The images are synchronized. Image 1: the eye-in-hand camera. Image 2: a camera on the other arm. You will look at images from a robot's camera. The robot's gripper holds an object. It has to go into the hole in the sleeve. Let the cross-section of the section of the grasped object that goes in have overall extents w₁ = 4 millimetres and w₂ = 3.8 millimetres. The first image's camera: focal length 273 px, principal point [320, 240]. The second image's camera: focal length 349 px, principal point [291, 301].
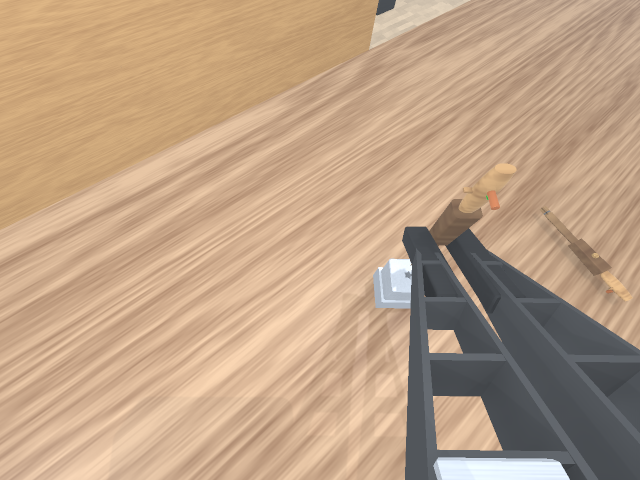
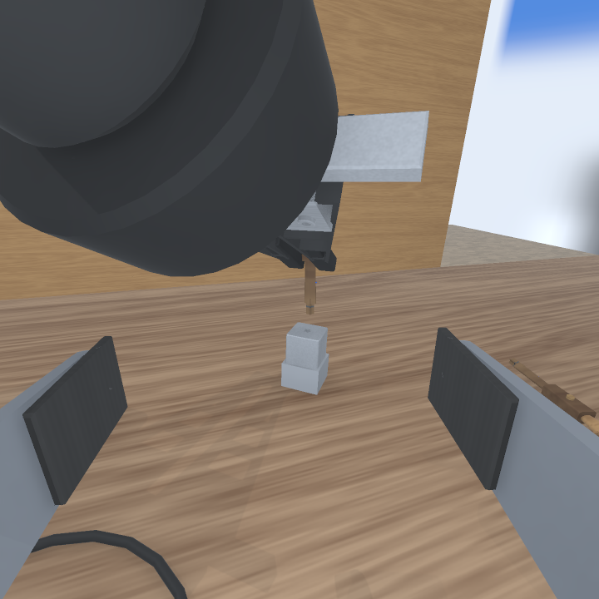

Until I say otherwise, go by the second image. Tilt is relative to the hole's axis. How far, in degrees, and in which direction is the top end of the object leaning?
3° to the left
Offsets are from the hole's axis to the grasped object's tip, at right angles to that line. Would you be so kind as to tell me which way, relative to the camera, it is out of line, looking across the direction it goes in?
Away from the camera
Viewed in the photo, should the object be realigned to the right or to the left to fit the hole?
Left
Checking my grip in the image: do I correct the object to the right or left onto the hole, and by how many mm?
Left, 0.8 mm
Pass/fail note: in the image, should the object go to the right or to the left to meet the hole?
To the left
